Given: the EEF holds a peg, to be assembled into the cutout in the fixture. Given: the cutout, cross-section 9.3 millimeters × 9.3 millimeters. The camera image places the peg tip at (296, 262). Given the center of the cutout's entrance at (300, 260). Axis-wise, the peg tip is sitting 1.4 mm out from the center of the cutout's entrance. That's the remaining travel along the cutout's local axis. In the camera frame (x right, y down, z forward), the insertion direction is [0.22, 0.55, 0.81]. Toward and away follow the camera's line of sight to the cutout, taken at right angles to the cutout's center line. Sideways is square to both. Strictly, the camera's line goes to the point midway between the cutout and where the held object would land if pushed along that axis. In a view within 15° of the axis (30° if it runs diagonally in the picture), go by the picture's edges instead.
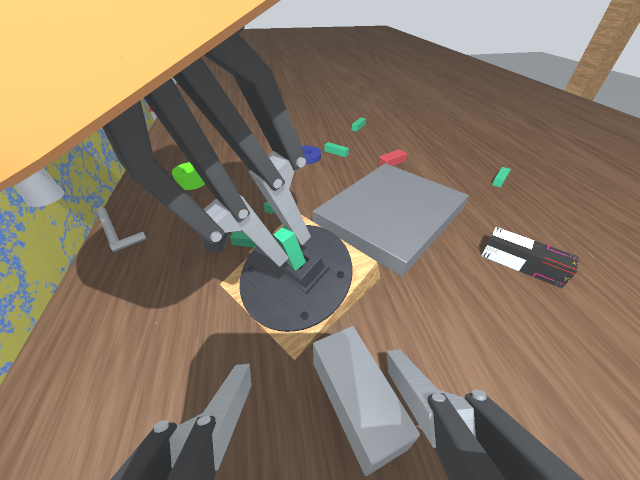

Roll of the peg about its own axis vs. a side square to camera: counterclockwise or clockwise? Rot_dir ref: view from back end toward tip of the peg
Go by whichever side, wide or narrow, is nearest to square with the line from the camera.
counterclockwise

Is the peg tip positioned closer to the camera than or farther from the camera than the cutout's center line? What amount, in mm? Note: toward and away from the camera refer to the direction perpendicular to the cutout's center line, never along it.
1.0 mm closer

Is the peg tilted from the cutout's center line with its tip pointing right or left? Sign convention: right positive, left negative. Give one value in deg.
-4

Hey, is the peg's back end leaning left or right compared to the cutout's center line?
right

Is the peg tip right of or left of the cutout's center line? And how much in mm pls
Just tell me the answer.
2.8 mm left

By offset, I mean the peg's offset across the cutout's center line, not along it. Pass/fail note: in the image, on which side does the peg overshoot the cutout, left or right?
Left

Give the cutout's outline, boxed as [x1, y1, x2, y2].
[290, 251, 309, 269]

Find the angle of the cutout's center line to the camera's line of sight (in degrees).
34

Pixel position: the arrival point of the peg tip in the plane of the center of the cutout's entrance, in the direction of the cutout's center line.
(297, 263)
